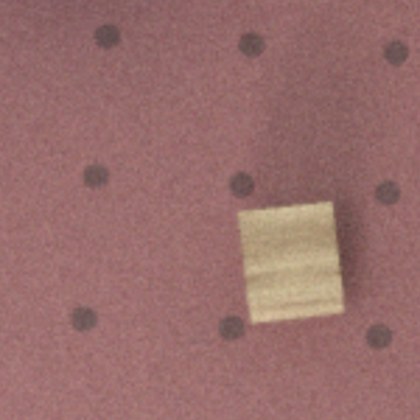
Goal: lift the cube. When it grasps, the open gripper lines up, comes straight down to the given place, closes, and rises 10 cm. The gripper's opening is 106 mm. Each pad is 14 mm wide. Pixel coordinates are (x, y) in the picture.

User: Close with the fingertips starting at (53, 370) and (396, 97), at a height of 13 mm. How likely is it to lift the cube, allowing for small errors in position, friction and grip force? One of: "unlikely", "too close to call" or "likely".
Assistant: unlikely
